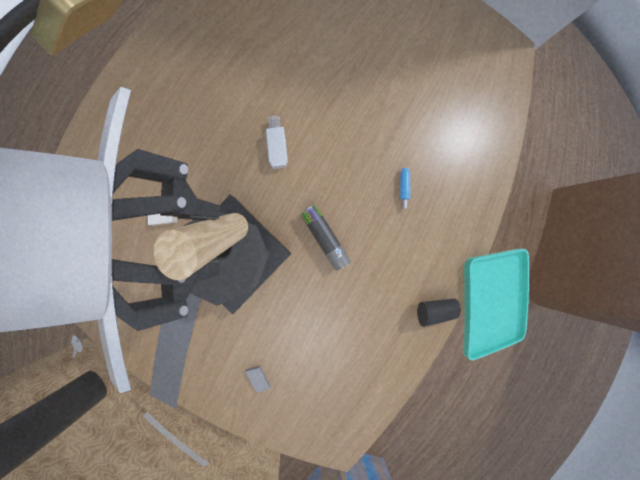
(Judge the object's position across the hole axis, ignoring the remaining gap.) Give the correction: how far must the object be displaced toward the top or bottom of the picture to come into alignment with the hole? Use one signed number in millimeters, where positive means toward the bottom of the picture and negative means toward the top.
+14.3 mm

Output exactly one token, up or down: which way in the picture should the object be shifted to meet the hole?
down

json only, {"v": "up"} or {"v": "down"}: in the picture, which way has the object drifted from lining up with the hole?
{"v": "up"}

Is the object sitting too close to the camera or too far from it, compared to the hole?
Too close

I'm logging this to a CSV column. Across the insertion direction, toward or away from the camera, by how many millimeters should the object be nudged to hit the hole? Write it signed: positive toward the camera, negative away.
-15.9

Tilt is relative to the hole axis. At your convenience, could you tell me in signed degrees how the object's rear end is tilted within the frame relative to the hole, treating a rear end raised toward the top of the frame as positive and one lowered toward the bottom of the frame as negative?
-9.5°

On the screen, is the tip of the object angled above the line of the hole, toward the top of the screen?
Yes
